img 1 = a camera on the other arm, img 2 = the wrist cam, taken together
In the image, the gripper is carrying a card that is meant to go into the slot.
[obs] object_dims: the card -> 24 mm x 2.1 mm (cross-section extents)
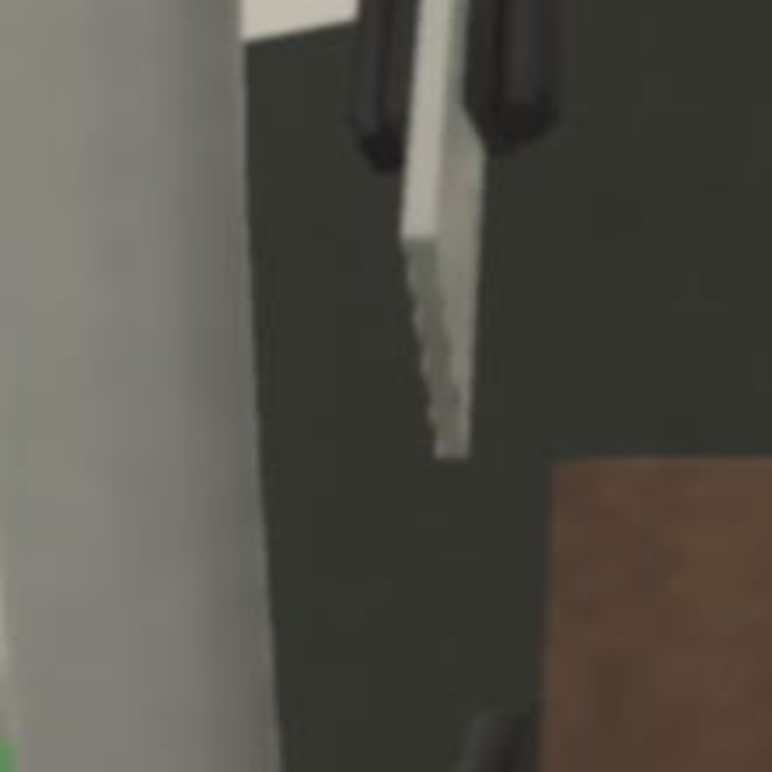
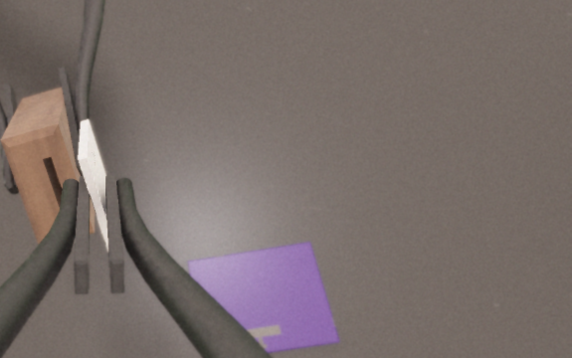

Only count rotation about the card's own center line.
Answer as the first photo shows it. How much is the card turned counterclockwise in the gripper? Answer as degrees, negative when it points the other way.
-16
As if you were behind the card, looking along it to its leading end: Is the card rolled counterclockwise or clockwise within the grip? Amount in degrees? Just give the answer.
16° counterclockwise
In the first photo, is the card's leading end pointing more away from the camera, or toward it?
toward
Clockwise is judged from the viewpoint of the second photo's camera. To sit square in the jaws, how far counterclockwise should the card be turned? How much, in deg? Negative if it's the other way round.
-16
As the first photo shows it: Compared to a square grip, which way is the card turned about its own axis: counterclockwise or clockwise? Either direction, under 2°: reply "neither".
clockwise
